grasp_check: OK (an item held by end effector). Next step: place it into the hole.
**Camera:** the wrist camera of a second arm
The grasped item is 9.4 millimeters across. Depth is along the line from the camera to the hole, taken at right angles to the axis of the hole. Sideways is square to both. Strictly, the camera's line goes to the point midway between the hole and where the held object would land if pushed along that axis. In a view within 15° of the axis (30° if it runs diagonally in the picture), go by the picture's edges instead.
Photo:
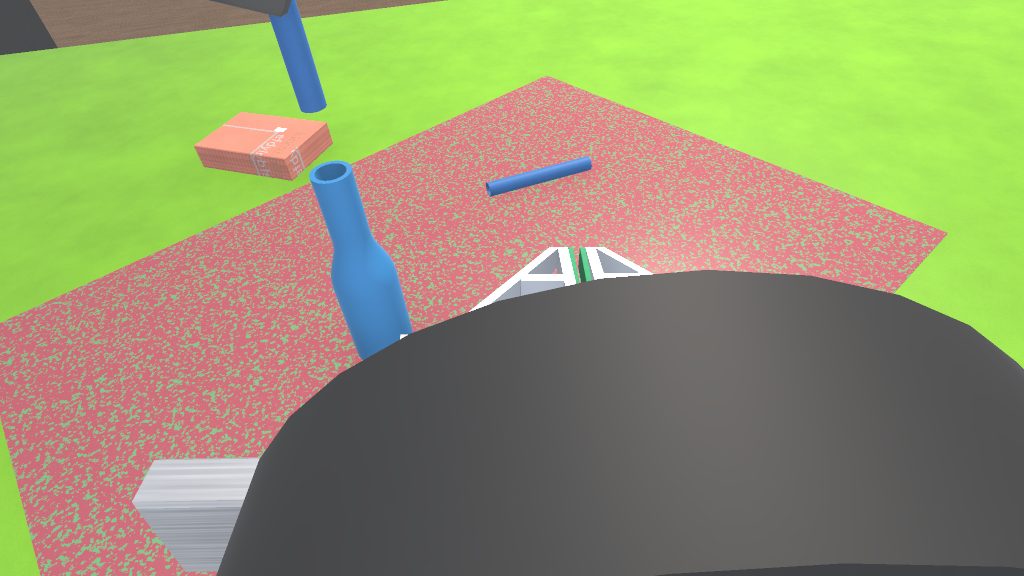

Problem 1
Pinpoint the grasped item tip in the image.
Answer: (313, 106)
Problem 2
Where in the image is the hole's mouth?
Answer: (330, 171)
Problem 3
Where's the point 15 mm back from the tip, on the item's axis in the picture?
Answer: (300, 65)
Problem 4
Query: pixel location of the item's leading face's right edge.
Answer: (326, 104)
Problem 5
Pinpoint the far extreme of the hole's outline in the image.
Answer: (328, 164)
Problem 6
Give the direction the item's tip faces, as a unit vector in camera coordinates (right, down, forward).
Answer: [0.06, 0.72, 0.69]
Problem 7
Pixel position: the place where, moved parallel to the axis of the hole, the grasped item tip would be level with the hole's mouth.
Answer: (332, 165)
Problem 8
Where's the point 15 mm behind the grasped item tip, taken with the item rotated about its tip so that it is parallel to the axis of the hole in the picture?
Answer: (300, 65)
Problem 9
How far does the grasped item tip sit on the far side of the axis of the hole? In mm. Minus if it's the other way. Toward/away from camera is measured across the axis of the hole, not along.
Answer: 4.7
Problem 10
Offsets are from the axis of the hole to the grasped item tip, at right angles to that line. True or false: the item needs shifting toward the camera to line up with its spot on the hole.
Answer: True
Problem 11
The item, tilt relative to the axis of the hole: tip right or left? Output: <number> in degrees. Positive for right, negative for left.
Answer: 0.0
